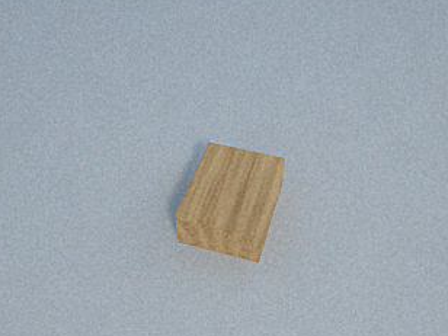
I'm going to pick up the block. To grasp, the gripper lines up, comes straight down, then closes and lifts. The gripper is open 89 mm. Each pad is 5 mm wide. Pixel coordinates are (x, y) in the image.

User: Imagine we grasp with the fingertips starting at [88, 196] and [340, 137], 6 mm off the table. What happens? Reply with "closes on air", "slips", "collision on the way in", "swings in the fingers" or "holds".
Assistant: slips
